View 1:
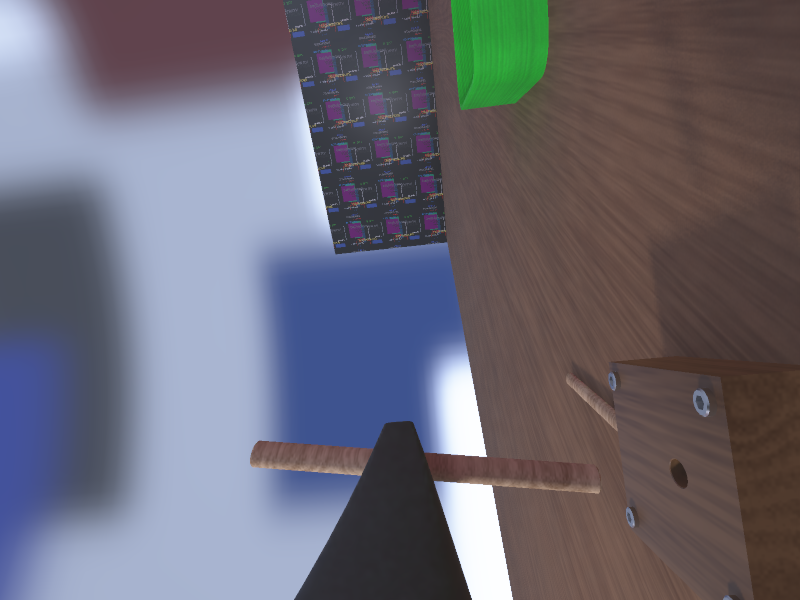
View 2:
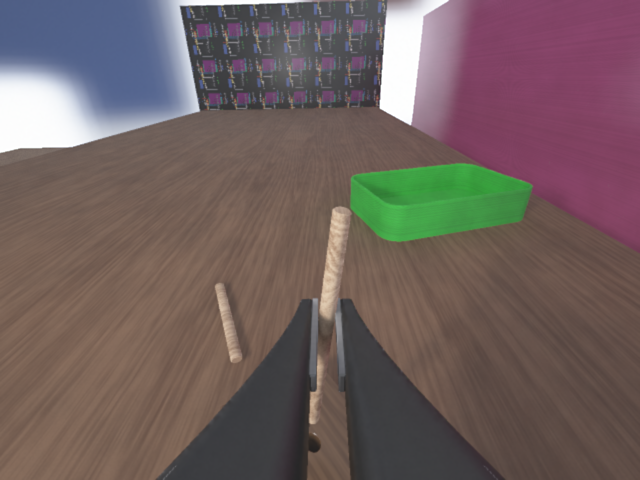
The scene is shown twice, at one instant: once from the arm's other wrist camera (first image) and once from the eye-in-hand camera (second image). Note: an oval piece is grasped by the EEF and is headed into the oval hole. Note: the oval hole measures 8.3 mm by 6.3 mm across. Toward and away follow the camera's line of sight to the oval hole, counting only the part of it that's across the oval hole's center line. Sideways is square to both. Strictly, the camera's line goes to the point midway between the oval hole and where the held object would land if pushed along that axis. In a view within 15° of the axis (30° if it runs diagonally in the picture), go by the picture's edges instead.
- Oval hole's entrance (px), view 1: (678, 473)
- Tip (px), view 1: (597, 478)
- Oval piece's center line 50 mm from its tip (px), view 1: (390, 463)
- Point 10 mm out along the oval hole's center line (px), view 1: (635, 476)
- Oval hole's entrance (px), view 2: (312, 442)
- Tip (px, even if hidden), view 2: (312, 416)
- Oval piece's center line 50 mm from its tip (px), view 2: (327, 311)
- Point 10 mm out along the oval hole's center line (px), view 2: (311, 428)
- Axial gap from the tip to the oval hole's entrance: 19.0 mm
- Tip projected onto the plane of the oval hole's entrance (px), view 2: (314, 443)
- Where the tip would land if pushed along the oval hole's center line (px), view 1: (679, 473)
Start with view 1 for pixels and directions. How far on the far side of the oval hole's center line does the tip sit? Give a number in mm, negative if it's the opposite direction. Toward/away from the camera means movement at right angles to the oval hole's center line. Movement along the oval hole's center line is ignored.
-0.9
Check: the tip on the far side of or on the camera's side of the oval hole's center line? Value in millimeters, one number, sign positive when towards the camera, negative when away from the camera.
0.9
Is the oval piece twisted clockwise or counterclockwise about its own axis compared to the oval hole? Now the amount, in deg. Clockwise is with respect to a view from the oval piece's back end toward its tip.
Clockwise, 34°
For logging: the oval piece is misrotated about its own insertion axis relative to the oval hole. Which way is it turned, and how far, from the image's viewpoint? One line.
clockwise 34 degrees
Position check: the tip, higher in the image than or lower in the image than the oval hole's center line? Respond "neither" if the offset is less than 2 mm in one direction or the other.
neither
